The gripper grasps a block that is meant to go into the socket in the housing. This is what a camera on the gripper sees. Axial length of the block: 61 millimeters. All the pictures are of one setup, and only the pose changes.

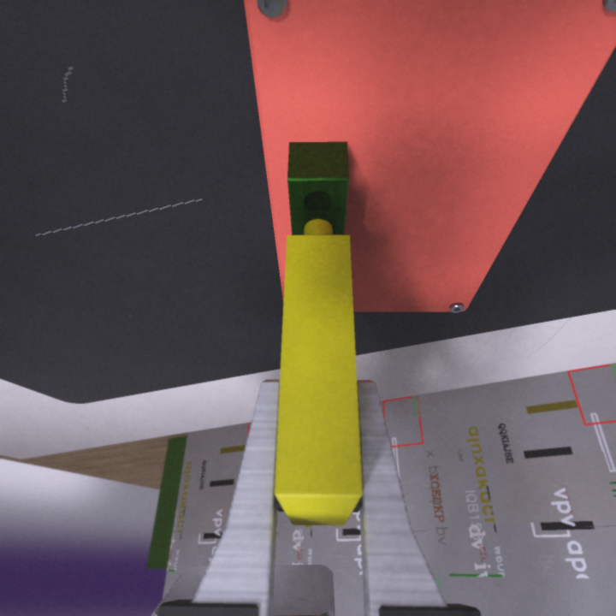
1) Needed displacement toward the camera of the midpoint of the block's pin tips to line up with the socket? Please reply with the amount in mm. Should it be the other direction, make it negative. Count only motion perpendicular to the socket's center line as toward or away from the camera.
0
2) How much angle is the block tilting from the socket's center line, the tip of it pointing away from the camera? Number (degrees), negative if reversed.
0
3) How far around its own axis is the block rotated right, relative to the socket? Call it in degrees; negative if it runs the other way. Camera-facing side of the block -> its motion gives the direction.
0
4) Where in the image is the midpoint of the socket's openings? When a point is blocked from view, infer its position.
(318, 242)
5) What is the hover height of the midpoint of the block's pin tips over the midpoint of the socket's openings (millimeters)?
8

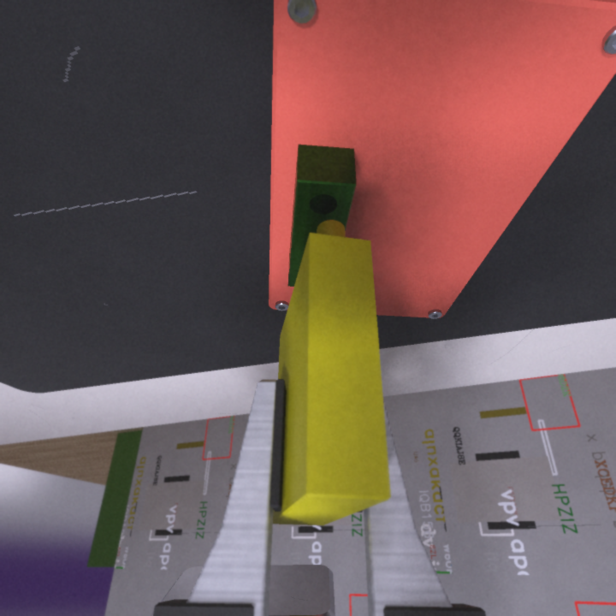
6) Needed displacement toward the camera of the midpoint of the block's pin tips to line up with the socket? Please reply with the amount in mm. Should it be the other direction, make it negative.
-3
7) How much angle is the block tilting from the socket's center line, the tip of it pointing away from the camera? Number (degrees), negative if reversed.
0
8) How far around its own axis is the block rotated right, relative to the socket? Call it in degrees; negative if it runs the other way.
6
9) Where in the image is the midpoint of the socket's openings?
(316, 243)
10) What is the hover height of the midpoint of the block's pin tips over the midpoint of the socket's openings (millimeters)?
10

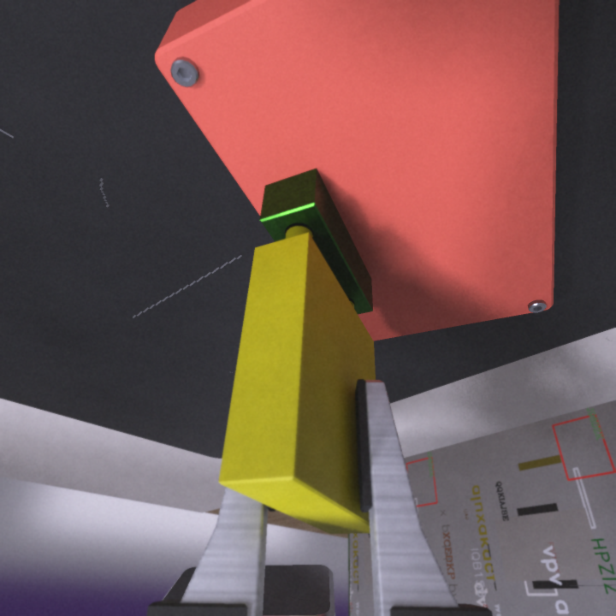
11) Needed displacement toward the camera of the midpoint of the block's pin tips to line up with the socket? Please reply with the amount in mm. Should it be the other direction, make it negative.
0
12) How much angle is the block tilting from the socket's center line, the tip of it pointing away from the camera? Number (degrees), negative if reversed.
0
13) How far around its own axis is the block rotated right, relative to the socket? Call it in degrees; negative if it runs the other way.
0
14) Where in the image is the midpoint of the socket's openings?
(323, 271)
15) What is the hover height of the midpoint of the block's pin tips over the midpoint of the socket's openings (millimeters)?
0

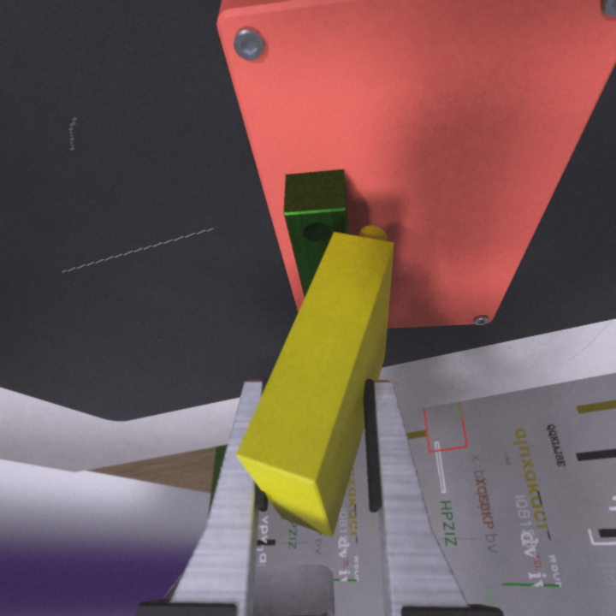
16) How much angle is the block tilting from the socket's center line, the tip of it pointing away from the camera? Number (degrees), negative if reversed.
5
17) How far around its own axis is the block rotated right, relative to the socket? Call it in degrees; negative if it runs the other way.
0
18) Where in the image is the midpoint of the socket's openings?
(323, 270)
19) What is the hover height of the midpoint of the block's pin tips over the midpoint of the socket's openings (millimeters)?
2

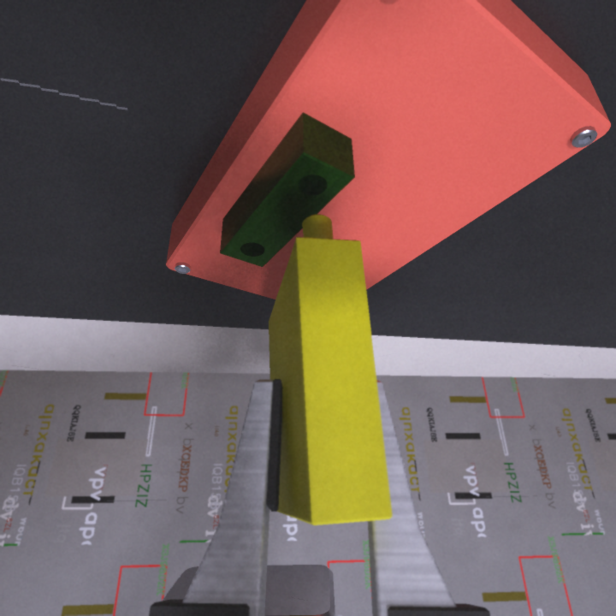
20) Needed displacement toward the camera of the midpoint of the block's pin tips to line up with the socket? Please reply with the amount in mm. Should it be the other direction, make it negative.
1
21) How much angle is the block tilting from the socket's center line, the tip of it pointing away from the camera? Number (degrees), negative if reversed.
-5
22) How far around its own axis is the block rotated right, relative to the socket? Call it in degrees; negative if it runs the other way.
-22
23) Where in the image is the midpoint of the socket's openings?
(279, 220)
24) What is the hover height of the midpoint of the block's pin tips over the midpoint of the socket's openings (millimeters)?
10

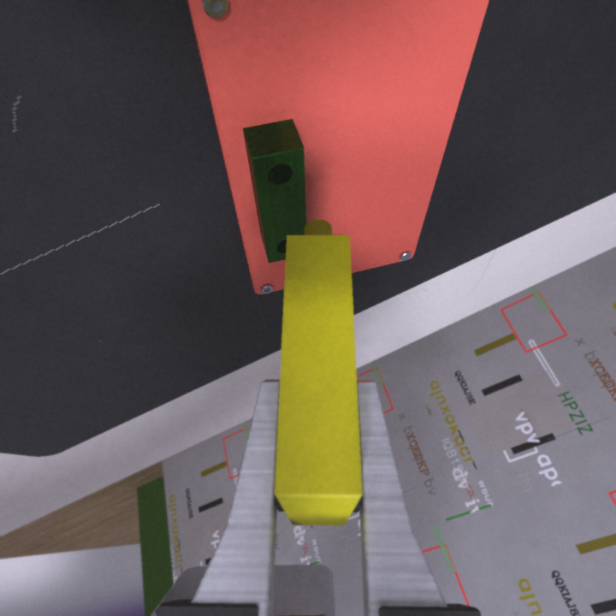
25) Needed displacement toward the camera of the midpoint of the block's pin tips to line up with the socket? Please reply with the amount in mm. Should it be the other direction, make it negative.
-6
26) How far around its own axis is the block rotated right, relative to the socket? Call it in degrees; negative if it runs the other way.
0
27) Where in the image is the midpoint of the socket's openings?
(284, 214)
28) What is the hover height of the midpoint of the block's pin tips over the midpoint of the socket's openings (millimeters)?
27
